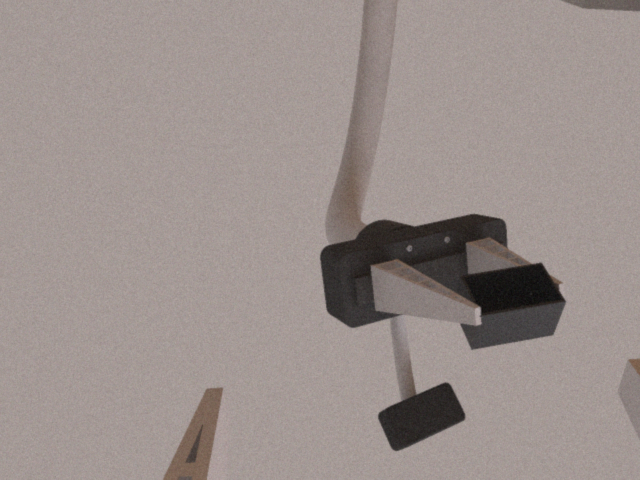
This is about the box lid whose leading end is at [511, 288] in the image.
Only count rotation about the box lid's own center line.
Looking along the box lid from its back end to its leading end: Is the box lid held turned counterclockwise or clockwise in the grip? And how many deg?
counterclockwise, 13 deg
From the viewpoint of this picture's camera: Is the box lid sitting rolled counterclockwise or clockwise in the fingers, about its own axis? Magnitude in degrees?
clockwise, 13 deg
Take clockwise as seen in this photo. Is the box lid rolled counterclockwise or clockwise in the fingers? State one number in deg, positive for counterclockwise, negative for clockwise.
-13
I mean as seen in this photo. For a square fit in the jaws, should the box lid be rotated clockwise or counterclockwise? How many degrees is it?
counterclockwise, 13 deg
